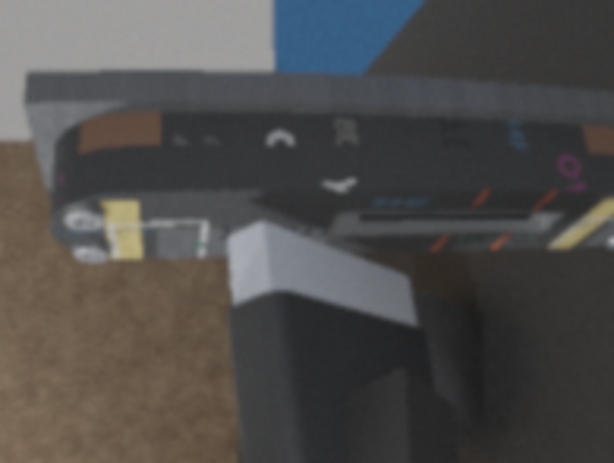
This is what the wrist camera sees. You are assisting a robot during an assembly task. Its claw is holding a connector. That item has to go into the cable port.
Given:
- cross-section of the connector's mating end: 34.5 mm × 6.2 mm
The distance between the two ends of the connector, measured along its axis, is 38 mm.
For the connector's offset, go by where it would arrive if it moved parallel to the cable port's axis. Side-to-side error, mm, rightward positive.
-18.5 mm
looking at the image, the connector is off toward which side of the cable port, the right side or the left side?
the left side
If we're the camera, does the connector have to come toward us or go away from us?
away from us
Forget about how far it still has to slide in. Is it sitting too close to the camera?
Yes
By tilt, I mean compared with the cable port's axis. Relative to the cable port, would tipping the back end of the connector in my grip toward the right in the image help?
No
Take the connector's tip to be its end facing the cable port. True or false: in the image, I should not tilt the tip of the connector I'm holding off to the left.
True
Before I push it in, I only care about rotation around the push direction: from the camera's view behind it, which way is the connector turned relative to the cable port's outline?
Clockwise
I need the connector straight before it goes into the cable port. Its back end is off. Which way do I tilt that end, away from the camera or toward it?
Away from the camera.
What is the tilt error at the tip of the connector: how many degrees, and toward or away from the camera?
2° away from the camera
